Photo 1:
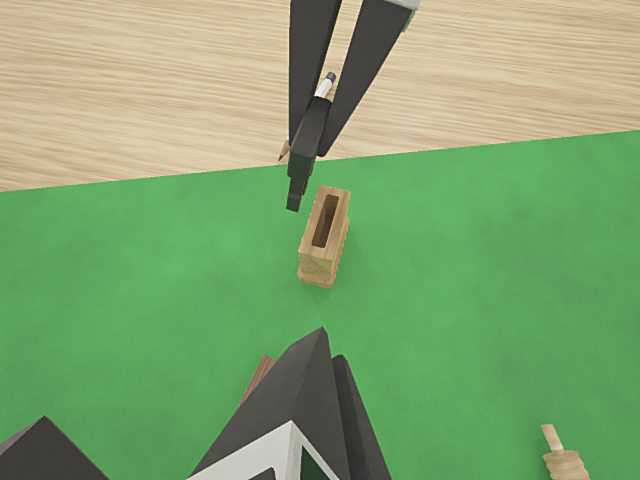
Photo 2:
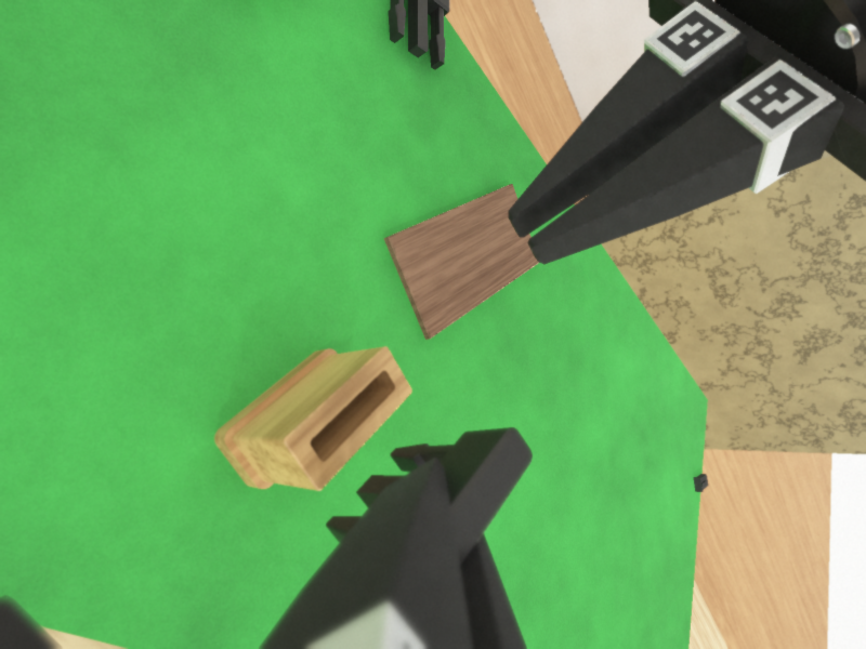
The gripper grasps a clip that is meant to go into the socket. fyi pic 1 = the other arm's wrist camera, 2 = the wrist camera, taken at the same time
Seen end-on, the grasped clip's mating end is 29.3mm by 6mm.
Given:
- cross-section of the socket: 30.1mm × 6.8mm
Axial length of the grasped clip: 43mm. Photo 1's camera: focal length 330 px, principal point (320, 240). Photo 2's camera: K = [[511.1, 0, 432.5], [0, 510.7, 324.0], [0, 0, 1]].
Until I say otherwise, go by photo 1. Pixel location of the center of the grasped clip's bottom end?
(299, 189)

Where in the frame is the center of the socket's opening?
(325, 220)

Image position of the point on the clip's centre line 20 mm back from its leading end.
(305, 162)

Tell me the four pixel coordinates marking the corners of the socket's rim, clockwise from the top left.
(326, 193), (339, 196), (324, 248), (310, 245)

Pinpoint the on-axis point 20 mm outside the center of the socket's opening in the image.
(326, 196)

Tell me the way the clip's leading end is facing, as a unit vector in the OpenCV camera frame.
[-0.17, 0.47, 0.86]

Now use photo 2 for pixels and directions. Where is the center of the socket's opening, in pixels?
(356, 413)

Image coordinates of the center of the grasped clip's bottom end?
(369, 492)

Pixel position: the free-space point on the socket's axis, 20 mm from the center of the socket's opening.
(408, 412)

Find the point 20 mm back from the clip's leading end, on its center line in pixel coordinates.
(415, 495)

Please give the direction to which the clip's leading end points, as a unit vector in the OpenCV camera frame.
[-0.60, 0.22, 0.77]

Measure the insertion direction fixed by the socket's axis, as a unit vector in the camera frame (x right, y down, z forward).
[-0.71, 0.13, 0.69]

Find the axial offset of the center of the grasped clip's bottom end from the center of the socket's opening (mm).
3.9

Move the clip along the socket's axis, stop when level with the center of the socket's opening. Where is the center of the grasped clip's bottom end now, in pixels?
(360, 490)

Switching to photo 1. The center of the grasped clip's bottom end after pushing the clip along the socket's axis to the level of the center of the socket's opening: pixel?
(299, 194)

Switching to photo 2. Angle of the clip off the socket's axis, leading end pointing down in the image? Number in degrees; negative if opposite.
3

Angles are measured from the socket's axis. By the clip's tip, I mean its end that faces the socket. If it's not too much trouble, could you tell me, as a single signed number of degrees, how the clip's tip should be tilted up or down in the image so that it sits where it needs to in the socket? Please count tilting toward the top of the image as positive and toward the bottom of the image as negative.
+3°

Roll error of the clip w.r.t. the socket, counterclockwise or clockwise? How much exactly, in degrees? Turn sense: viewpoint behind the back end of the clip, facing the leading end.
0 degrees

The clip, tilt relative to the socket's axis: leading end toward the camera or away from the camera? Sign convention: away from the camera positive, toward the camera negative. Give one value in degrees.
9

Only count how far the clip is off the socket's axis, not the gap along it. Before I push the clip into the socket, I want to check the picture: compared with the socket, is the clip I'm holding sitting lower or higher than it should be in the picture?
lower
